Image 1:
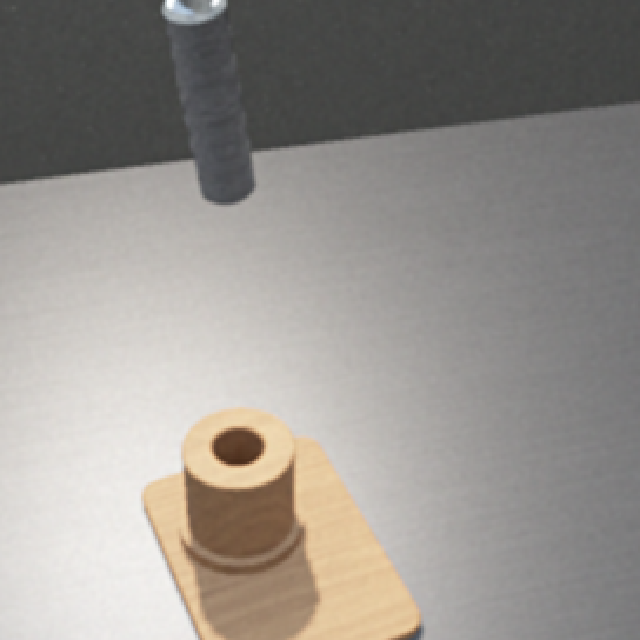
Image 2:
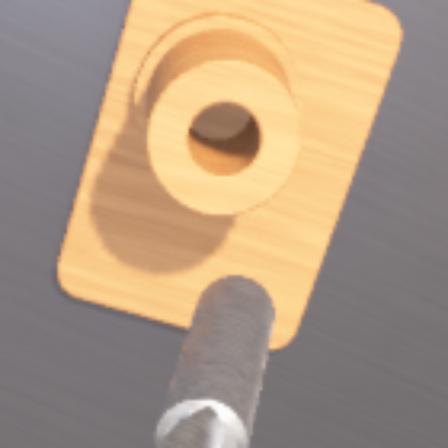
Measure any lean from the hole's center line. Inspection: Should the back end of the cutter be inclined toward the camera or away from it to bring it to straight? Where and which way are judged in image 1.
The back end should be inclined 6° away from the camera.

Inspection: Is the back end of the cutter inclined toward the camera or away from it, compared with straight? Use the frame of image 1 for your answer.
The back end is inclined 6° toward the camera.

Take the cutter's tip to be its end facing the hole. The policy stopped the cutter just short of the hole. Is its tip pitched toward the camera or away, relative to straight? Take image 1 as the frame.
Its tip is pitched away from the camera.

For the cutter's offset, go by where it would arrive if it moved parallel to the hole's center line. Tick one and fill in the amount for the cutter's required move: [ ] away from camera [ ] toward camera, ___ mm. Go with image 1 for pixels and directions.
Away from camera, 2.9 mm

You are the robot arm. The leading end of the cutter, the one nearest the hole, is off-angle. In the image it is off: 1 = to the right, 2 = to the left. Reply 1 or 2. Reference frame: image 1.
1
